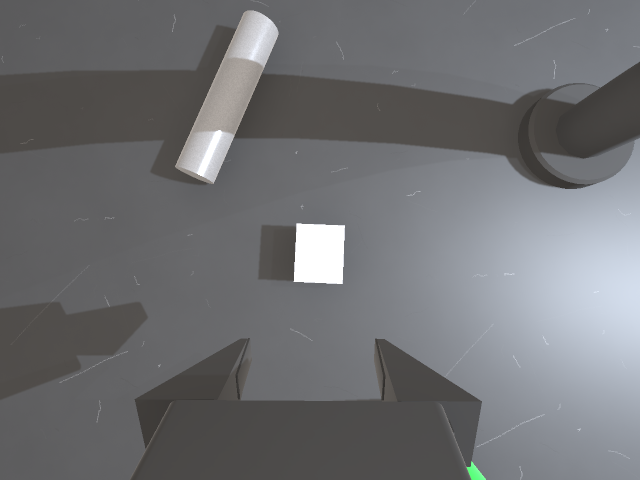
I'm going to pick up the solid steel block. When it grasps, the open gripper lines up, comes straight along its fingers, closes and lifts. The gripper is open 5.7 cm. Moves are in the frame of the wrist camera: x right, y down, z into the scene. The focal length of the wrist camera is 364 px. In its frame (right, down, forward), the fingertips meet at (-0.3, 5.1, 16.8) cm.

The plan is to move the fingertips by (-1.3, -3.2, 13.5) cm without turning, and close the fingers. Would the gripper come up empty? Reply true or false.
true

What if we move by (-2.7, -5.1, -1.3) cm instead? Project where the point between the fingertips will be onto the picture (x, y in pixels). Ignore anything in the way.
(248, 238)

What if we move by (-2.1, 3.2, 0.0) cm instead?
(266, 418)
